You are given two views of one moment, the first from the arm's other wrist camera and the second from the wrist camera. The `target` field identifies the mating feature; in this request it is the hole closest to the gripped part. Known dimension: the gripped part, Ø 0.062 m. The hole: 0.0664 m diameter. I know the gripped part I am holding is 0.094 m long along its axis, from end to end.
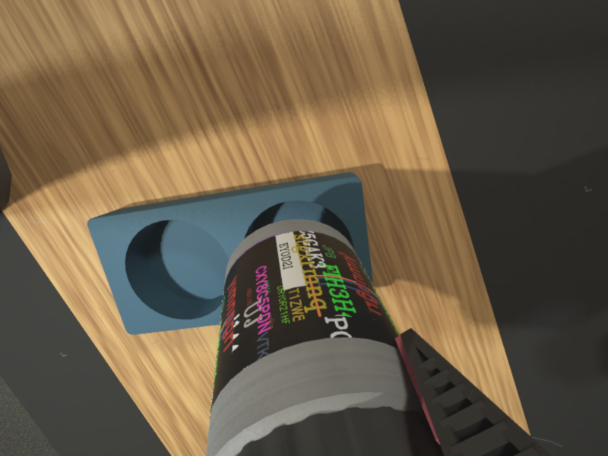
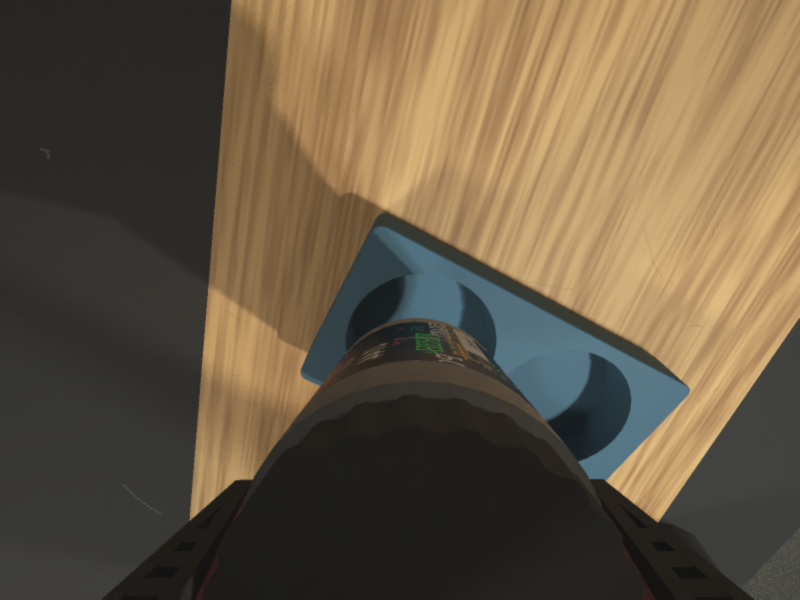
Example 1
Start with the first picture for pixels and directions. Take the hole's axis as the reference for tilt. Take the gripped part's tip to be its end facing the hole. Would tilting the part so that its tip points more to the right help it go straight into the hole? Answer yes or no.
yes
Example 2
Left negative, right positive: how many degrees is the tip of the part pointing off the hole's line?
-14°
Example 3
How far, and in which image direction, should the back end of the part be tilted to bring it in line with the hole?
14° to the left
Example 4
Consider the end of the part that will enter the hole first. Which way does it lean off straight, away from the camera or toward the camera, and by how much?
Toward the camera, 11°
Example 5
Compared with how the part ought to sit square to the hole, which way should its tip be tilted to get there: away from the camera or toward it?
Away from the camera
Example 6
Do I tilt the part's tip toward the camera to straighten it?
No.
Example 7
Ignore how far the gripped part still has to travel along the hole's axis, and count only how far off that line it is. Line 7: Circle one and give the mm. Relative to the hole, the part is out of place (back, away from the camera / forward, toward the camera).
Forward, toward the camera, 4 mm
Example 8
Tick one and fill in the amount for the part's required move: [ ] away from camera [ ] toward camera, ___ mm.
Away from camera, 4 mm
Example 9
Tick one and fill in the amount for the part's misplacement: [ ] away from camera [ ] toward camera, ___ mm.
Toward camera, 4 mm
